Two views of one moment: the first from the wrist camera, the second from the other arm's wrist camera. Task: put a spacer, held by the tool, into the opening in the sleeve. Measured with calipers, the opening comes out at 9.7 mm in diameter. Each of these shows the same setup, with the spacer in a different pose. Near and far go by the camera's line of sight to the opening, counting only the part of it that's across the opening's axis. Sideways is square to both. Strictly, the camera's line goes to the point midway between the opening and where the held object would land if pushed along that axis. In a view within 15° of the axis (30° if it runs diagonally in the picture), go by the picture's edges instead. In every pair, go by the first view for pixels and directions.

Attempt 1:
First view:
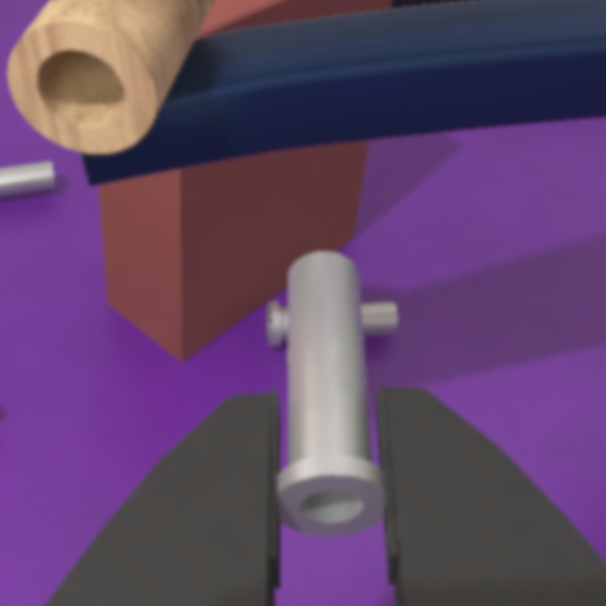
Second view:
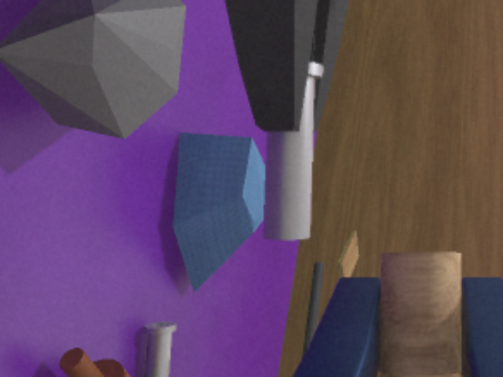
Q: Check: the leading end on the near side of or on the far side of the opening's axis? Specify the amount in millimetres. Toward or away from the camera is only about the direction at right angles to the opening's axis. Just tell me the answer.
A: Far side, 10.9 mm
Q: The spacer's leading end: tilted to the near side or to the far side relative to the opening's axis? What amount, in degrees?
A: Far side, 4°
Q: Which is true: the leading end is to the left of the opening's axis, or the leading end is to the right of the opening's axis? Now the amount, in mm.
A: Right, 31.0 mm
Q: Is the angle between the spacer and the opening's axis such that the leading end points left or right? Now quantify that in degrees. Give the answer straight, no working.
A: Left, 9°

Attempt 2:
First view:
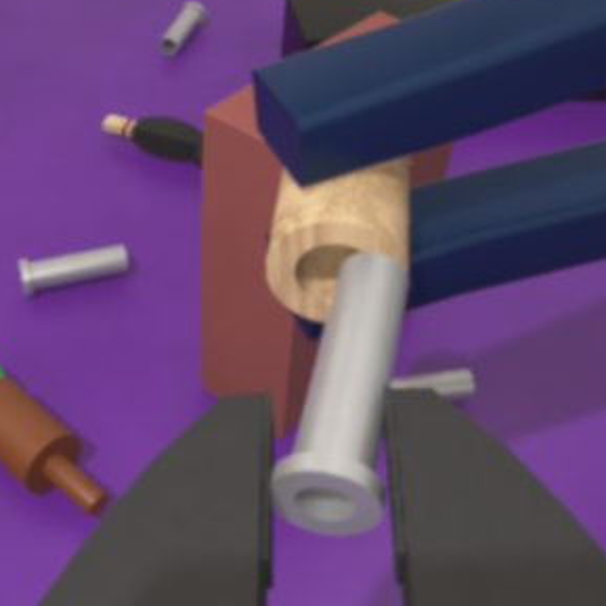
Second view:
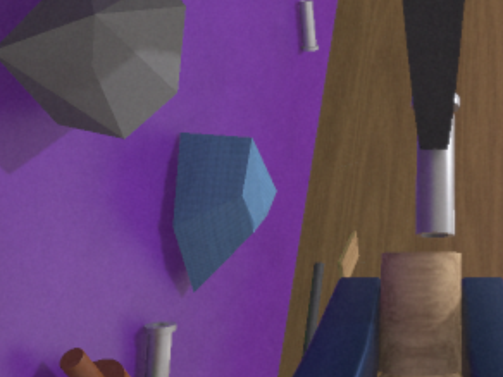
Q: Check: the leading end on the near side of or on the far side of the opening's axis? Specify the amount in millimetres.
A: Near side, 3.1 mm
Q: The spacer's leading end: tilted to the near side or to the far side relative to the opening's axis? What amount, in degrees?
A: 0°
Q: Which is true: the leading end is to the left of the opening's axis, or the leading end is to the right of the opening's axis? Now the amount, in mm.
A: Right, 4.2 mm
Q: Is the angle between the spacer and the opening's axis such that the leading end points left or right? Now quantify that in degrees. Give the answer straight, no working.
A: Right, 6°

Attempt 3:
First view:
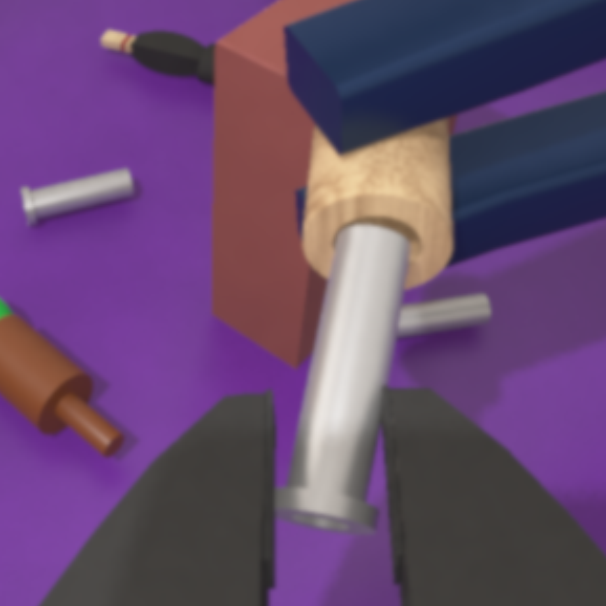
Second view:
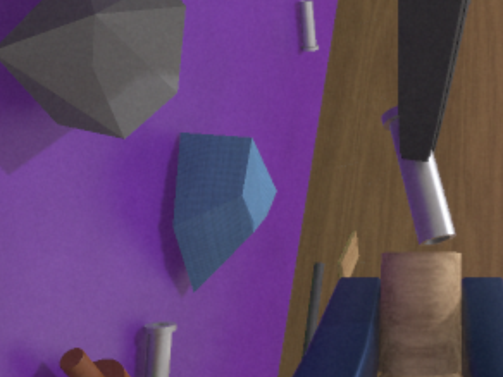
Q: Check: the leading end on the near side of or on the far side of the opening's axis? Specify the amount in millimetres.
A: Near side, 3.4 mm
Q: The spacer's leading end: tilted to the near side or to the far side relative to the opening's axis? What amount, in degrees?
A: Near side, 15°
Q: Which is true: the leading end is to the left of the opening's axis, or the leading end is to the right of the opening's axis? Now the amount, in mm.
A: Left, 0.3 mm
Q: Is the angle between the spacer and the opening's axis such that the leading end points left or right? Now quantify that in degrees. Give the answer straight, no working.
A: Right, 8°

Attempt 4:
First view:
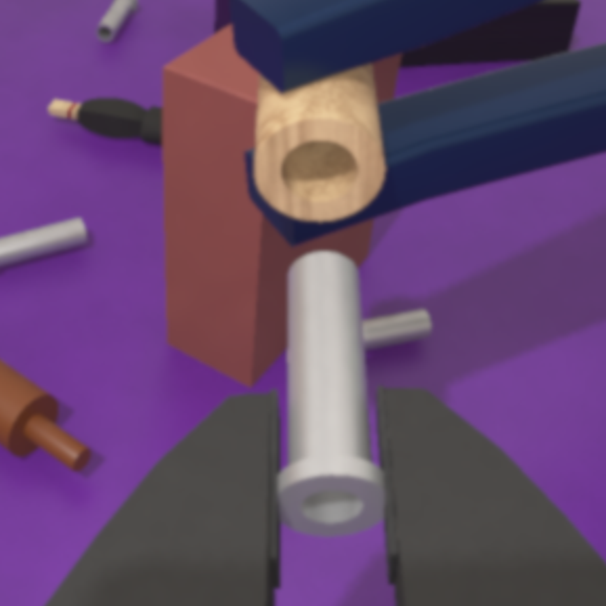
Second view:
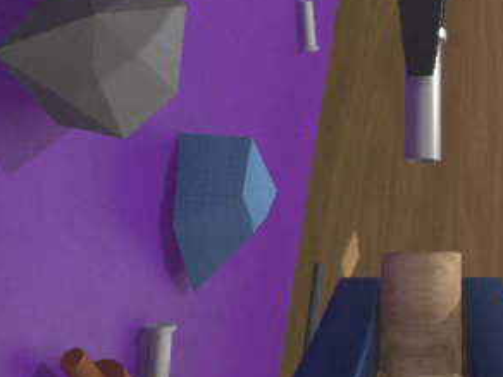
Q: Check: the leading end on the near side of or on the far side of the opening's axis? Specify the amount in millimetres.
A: 0.0 mm
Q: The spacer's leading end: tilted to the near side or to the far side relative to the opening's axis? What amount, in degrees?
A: 0°
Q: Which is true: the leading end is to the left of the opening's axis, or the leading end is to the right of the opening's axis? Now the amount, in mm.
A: 0.0 mm
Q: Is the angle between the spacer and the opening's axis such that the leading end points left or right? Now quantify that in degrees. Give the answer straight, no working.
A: 0°
